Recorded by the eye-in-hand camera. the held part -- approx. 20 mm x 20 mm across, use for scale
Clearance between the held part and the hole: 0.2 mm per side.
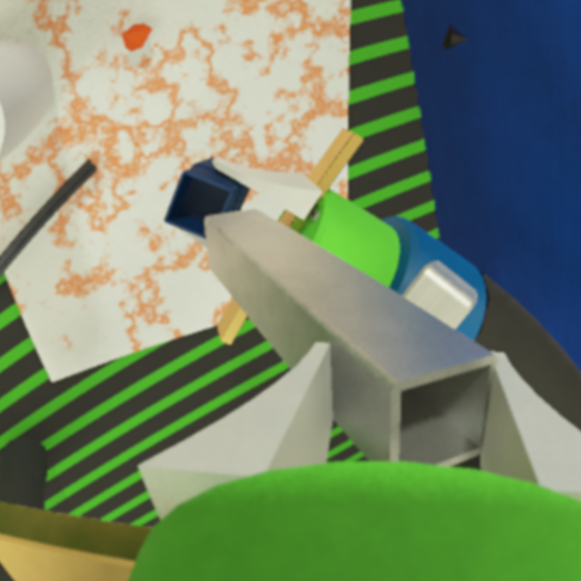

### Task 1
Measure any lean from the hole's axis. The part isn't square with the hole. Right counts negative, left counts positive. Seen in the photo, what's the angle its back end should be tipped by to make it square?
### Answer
24°
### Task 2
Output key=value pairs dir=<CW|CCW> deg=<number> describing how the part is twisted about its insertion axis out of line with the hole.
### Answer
dir=CCW deg=27
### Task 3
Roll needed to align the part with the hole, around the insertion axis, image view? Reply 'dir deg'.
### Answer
cw 27
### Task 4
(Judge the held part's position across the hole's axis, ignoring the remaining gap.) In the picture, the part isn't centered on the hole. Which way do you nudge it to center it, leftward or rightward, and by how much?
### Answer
Leftward, 17.4 mm
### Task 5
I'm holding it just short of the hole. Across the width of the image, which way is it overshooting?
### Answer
To the right.
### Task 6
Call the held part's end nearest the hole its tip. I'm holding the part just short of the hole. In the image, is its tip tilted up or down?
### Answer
Up
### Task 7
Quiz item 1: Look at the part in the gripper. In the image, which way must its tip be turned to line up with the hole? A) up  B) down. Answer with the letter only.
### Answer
B
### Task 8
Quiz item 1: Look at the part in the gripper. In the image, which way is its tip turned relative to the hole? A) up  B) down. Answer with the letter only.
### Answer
A
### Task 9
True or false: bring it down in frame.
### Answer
False
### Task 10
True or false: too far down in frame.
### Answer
True
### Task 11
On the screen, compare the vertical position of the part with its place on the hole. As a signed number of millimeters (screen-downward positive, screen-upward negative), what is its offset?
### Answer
+10.9 mm
